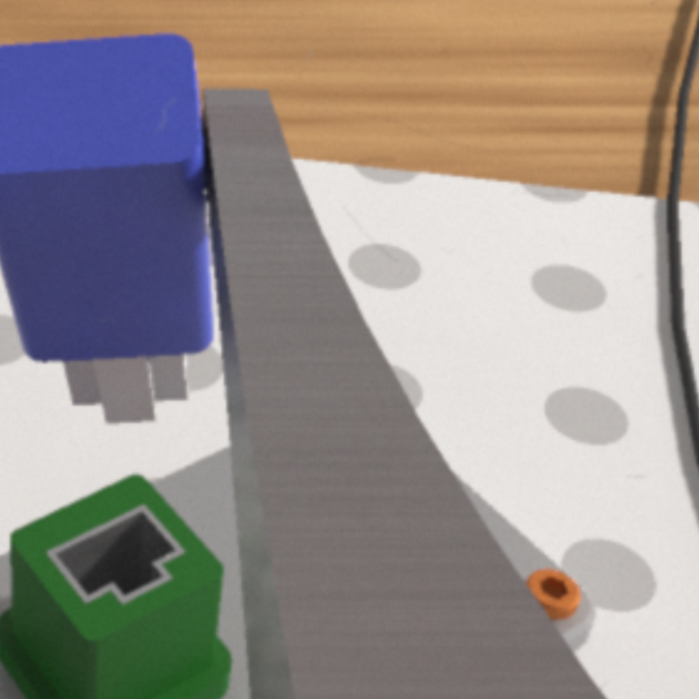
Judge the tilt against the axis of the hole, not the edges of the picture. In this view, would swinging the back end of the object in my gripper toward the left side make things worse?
Yes
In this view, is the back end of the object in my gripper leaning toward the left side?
Yes
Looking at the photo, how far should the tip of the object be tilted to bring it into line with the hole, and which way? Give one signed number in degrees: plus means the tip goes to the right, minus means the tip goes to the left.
-6°
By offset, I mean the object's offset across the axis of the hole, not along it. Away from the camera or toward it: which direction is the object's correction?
Toward the camera.
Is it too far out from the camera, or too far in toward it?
Too far out from the camera, 1.0 mm.
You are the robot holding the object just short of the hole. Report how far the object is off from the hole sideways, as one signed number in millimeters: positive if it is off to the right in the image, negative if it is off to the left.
+0.7 mm
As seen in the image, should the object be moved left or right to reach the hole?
Left
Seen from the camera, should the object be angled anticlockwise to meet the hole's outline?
Yes
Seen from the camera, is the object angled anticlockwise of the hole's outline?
No
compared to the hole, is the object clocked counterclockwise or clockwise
clockwise
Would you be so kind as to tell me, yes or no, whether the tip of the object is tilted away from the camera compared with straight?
Yes
